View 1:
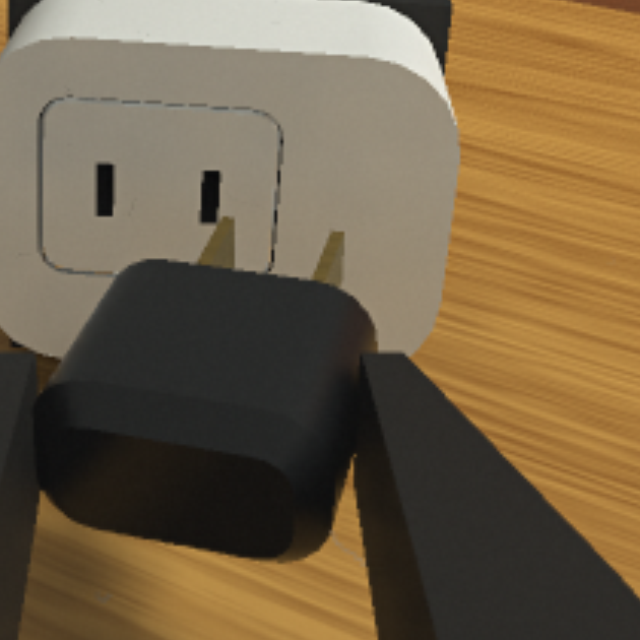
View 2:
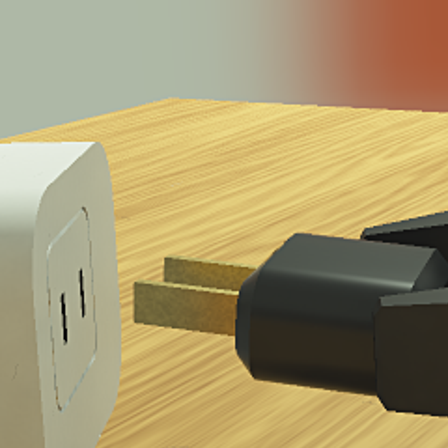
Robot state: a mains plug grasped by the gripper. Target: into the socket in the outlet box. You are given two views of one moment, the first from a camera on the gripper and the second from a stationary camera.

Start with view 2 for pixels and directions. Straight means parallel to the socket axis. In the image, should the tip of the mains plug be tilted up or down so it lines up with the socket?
down
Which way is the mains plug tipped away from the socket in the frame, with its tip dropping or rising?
rising
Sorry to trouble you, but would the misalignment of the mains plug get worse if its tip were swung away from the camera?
Yes
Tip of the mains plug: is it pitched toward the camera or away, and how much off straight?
Away, 11°
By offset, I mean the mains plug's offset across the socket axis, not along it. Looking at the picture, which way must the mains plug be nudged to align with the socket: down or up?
Down
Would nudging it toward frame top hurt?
Yes
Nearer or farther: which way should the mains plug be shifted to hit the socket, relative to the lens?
Nearer
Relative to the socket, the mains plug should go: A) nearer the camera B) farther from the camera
A
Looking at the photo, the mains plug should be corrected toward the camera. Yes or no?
Yes
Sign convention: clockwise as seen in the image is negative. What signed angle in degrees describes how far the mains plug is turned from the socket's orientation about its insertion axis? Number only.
3
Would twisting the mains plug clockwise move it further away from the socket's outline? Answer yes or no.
No
